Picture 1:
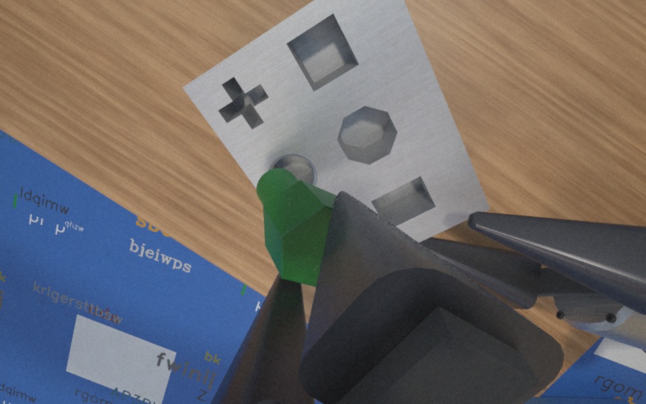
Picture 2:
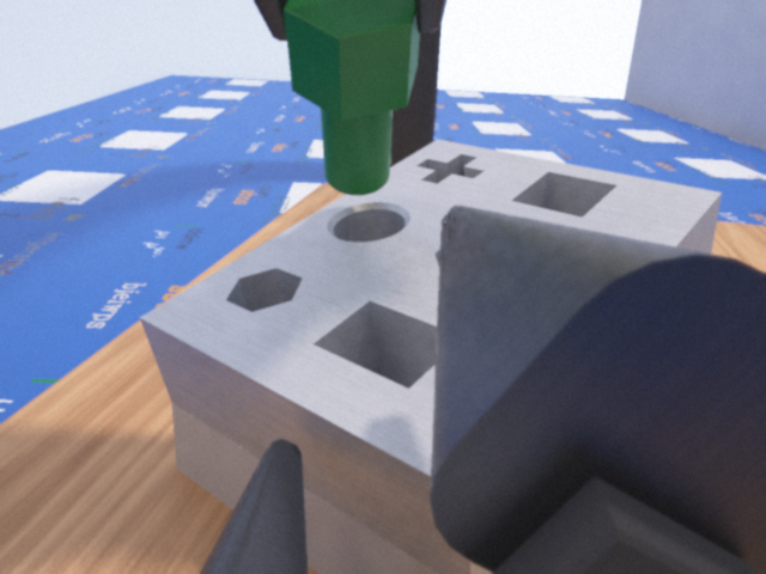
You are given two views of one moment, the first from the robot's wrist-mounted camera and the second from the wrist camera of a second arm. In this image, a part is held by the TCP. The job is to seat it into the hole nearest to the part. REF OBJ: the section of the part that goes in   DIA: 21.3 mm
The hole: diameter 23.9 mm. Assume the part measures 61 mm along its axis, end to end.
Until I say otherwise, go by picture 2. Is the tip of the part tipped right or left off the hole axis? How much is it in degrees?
left, 6°

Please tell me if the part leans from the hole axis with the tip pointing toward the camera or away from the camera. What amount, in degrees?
away, 21°

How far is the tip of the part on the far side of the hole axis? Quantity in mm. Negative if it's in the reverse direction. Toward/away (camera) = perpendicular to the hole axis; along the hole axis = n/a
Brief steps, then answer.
Picture 2: tip at (357, 171), hole at (368, 221)
Picture 1: tip at (276, 187), hole at (292, 177)
Let g be the gap along the axis, d the offset away from picture 2's camera, and s the offset to the right in picture 2
s ≈ -1.3 mm
In picture 2 it looks 16.3 mm out along the axis: 0.89 g + 0.46 d = 16.3
In picture 1 it looks -7.2 mm across the axis (right is positive): -1.0 d + 0.09 s = -7.2
Solving: g = 14.7 mm, d = 7.1 mm
Answer: 7.1
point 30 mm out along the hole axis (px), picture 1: (289, 202)
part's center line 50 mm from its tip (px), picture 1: (312, 235)
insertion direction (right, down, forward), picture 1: [-0.02, -0.45, 0.89]
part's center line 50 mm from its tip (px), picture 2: (355, 34)
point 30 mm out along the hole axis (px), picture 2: (356, 134)
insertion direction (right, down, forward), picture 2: [0.11, 0.83, 0.54]
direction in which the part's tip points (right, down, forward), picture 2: [-0.02, 0.59, 0.80]
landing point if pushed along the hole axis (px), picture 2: (363, 212)
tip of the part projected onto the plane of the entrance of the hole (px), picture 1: (279, 176)
